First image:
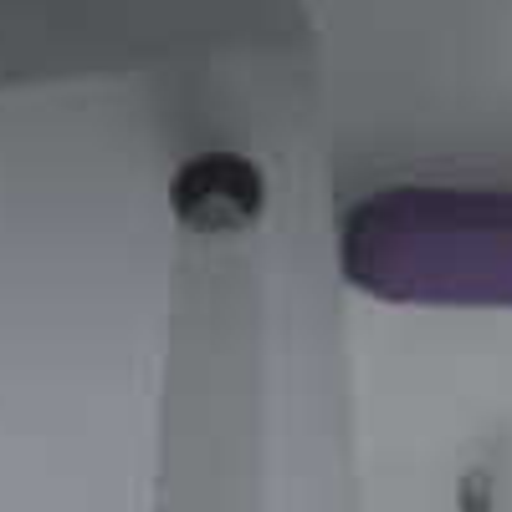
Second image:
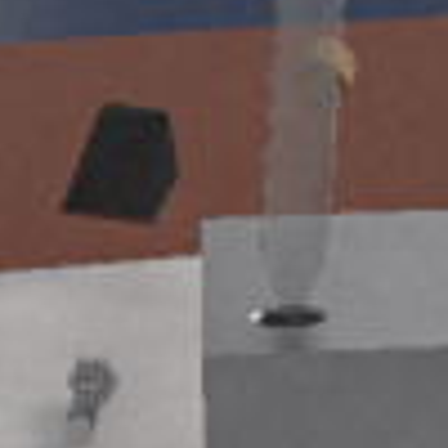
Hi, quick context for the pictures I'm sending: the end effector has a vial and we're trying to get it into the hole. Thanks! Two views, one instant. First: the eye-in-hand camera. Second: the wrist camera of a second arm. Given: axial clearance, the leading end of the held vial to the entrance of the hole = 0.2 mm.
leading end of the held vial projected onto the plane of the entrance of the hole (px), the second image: (290, 314)
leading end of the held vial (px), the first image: (218, 202)
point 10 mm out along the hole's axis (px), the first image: (225, 246)
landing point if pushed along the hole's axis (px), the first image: (218, 200)
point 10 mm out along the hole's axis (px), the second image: (288, 240)
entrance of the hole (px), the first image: (217, 194)
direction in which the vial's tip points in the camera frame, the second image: [-0.07, 0.97, 0.23]
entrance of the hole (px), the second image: (290, 316)

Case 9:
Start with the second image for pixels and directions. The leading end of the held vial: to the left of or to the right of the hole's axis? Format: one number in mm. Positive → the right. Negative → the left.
0
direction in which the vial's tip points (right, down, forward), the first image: [0.00, -0.59, 0.81]
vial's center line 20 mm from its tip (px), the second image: (300, 161)

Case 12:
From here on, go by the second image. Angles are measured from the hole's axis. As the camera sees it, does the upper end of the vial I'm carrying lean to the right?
Yes

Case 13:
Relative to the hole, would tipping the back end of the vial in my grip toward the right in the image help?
No

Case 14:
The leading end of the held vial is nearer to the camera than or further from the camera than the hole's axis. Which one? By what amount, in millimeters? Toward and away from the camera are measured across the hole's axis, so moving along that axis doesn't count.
further, 1 mm
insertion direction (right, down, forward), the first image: [-0.09, -0.59, 0.80]
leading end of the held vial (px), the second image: (290, 312)
